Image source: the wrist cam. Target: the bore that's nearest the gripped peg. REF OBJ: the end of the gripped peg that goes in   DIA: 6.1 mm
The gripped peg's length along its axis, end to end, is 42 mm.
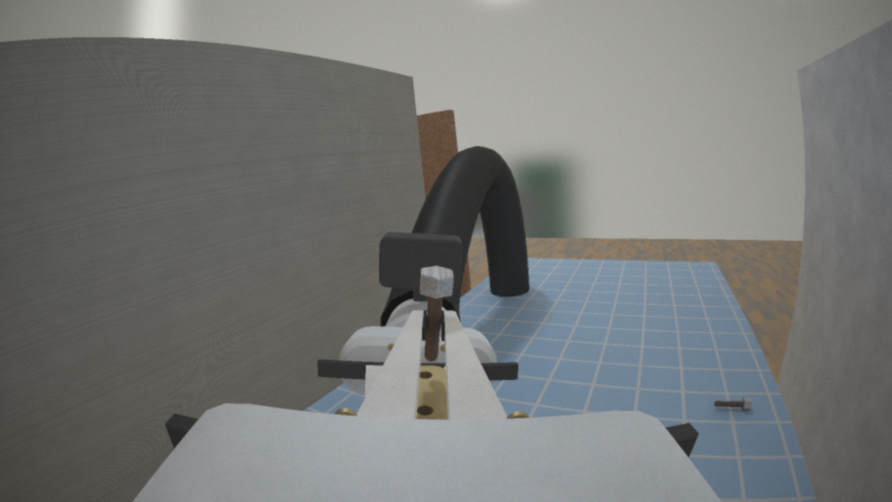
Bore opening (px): x=425, y=375
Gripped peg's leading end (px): x=430, y=360
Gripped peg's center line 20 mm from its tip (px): x=433, y=320
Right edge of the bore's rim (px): x=432, y=375
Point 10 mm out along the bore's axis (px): x=425, y=355
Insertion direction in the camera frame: [-0.02, 0.98, 0.21]
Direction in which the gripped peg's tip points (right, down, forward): [-0.07, 0.95, 0.29]

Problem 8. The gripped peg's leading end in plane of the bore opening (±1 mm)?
No
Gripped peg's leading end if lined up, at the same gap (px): x=425, y=359
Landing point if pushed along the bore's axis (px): x=430, y=375

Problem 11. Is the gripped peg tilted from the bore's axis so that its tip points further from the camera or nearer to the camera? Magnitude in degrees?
Further, 5°

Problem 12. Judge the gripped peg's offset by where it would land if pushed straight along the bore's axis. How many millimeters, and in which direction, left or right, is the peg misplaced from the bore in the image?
2.5 mm, right

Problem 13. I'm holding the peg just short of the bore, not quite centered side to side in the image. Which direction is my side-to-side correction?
Leftward.

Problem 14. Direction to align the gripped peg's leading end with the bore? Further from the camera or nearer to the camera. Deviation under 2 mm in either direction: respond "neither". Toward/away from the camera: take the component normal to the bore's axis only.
neither

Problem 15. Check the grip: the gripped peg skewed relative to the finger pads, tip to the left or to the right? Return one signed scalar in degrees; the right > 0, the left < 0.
-3

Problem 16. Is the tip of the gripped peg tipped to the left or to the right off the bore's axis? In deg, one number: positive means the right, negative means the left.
-3
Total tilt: 5°
